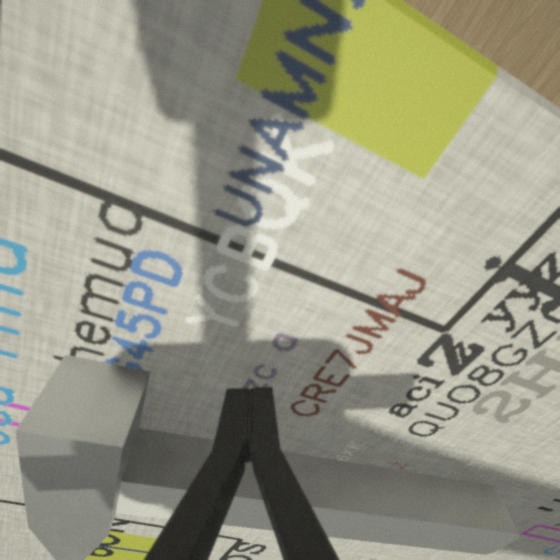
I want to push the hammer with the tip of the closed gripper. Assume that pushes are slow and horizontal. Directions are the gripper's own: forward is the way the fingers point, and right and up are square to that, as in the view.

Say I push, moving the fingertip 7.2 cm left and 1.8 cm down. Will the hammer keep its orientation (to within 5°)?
No
